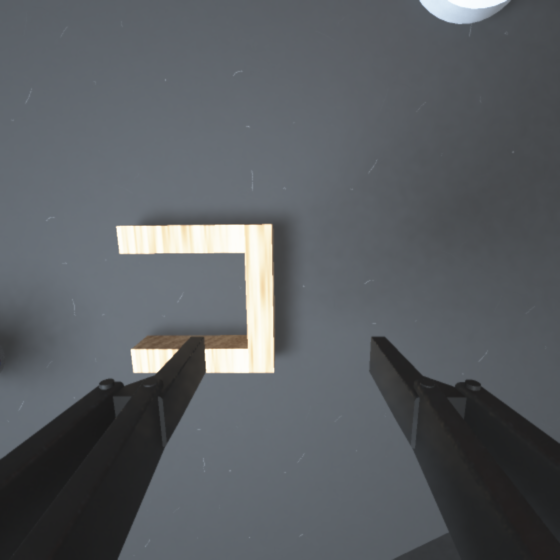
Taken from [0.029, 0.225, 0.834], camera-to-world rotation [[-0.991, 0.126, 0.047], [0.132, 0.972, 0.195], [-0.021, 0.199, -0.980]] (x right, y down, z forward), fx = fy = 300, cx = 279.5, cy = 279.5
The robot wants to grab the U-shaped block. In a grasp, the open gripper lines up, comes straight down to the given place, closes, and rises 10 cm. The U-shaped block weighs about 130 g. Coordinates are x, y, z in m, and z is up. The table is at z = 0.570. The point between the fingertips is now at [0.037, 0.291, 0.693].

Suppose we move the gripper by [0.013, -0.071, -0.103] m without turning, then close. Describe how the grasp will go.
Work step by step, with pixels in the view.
Open fingertips: [207, 216] and [311, 215]
Their height above the table: 0.021 m
Way in: a finger hits the U-shaped block at [204, 229].
Answer: A finger hits the U-shaped block on the way in.

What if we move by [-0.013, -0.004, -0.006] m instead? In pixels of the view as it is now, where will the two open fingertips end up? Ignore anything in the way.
[231, 338] and [392, 338]

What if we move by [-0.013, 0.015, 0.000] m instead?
[235, 377] and [398, 378]

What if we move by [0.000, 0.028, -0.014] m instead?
[220, 388] and [367, 389]

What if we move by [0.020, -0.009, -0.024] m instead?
[179, 326] and [322, 326]

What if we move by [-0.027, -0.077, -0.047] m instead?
[246, 197] and [384, 195]

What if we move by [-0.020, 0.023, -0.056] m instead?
[259, 346] and [379, 346]

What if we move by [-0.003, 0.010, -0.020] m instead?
[222, 354] and [366, 354]

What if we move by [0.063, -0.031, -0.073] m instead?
[139, 281] and [252, 281]
